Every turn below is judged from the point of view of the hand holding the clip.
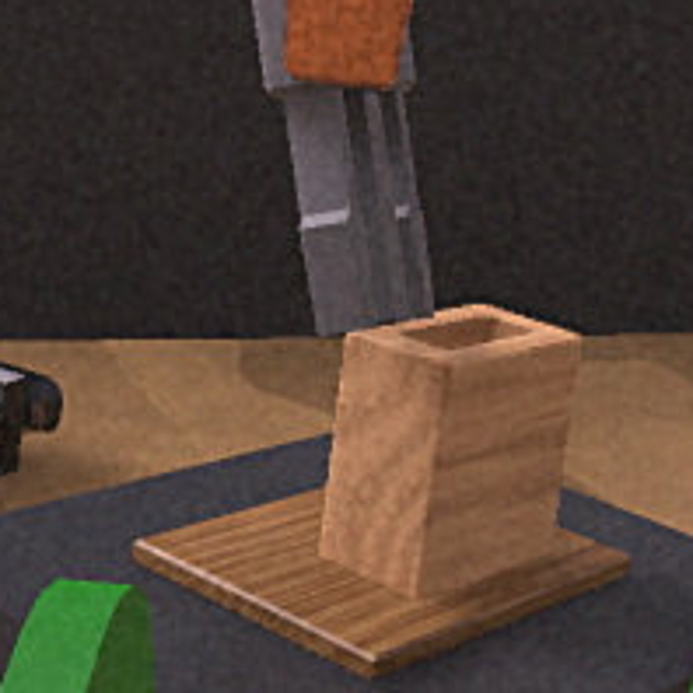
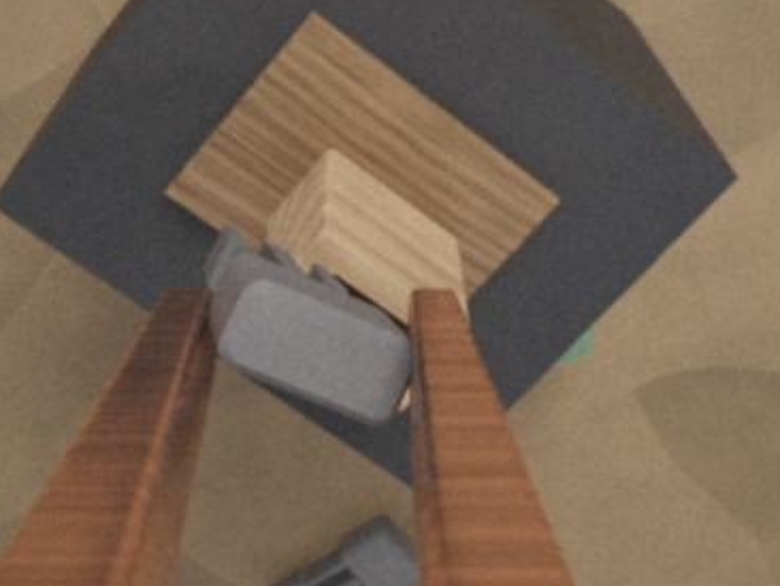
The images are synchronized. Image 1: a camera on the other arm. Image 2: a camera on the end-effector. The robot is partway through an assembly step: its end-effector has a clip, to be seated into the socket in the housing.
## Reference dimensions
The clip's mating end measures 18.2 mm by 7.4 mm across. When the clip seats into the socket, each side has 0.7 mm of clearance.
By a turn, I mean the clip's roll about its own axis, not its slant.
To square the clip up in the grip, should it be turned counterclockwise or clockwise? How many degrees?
counterclockwise, 26 degrees
